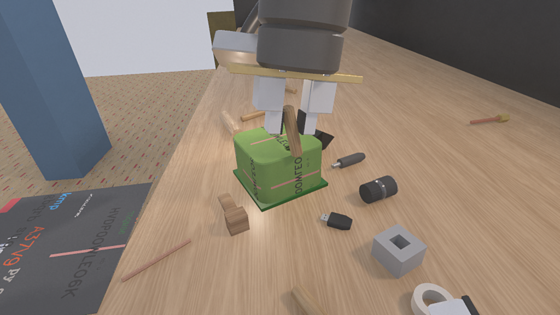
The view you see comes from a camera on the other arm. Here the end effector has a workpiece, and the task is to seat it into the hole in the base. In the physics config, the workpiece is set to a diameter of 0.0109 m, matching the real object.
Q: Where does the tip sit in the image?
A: [297, 155]
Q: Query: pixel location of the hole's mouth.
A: [291, 147]
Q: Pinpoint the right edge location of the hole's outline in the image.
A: [298, 147]
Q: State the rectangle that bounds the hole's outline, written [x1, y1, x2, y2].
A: [285, 144, 298, 150]
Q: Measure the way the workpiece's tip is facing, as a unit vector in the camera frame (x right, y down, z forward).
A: [0.21, 0.81, 0.54]
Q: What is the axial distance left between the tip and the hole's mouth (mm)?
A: 1 mm
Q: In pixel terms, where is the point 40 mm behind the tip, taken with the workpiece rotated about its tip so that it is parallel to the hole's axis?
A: [296, 113]
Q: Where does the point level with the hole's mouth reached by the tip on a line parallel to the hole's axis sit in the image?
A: [297, 155]
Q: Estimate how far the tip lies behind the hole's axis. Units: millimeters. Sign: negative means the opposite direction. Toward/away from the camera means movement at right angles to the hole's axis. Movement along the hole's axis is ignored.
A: -16
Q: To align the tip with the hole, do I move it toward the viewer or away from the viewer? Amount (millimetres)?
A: Away, 16 mm
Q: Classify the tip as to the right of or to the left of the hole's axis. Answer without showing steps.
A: Right
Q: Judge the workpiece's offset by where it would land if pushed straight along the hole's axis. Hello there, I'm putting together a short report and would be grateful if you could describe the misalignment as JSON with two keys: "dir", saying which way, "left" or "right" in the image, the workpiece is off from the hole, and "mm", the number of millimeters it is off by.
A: {"dir": "right", "mm": 5}
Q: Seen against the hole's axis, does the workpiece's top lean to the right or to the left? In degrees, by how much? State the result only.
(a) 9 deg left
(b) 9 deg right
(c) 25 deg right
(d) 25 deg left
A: a
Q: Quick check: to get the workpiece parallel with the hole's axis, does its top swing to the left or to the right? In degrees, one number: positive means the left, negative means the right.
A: -9
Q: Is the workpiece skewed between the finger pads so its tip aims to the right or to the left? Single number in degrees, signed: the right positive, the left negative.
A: +21
